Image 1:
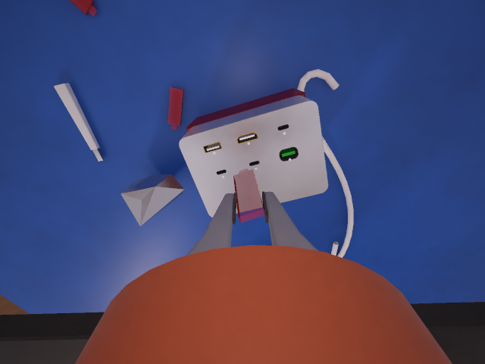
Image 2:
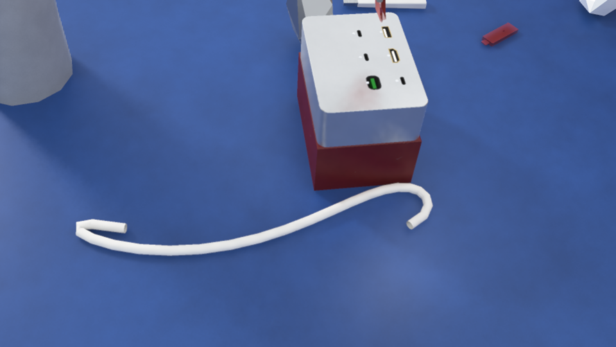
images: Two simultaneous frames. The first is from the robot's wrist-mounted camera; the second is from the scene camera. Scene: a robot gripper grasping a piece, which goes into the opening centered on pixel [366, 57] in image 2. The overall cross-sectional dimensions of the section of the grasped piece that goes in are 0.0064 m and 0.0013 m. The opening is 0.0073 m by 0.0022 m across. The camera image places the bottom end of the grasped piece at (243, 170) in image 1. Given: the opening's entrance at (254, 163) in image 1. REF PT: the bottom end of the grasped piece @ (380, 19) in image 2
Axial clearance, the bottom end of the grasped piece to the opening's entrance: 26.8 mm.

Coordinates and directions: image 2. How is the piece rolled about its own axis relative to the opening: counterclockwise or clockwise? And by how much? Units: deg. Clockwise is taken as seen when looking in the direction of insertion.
Hard to tell from this view: probably between 21.0° clockwise and 7.0° counterclockwise. A closer look or another angle would help.
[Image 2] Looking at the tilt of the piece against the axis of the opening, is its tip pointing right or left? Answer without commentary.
right
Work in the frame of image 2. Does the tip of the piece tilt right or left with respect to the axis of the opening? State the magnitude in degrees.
right, 8.0°
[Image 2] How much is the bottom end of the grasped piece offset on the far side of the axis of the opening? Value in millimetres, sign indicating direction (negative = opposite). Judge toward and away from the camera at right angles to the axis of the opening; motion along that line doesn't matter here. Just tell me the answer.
8.4
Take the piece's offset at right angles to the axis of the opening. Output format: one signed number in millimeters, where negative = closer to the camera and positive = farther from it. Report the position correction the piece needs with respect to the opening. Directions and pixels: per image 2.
-8.4
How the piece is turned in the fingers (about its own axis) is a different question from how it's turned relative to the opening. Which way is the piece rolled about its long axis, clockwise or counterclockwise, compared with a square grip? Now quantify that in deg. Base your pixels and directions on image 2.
Can't tell exactly from this view: somewhere between 4.0° counterclockwise and 31.0° counterclockwise. I'd look again from closer, or from another side.
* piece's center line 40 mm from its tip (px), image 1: (251, 214)
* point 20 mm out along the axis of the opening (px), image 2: (369, 34)
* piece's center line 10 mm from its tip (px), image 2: (380, 8)
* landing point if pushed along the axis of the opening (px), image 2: (375, 50)
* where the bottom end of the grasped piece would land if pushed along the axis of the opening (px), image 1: (243, 155)
